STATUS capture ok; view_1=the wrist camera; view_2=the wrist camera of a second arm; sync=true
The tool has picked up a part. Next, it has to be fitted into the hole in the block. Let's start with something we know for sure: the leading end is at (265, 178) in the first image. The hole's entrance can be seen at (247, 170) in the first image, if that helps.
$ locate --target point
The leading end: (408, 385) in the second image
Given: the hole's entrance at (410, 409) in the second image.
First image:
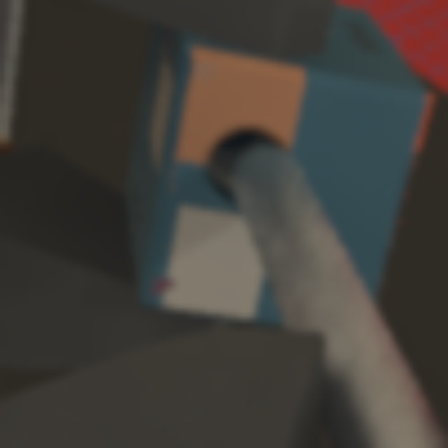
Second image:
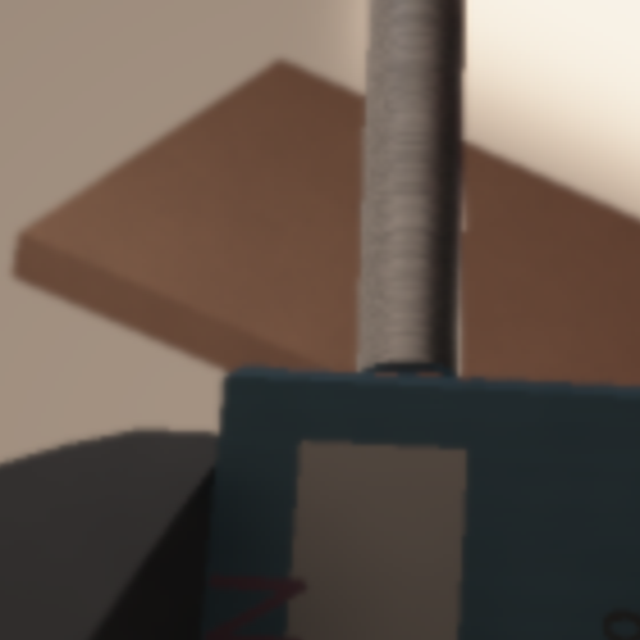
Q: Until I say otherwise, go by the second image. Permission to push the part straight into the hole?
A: Not yet. Swing the part's rear end 2° right, pivoting on its leading end. Shift the part 1.5 mm to the near side. Then slide it straight in.
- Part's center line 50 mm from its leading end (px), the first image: (372, 410)
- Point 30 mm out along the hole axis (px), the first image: (288, 295)
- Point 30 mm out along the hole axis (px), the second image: (434, 6)
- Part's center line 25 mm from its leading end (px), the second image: (416, 56)
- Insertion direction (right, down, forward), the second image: [-0.05, 0.98, -0.18]
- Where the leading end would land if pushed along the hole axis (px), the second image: (406, 416)
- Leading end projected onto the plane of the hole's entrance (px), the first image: (262, 170)

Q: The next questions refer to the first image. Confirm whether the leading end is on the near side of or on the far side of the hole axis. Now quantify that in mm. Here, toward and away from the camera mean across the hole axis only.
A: Far side, 0.5 mm
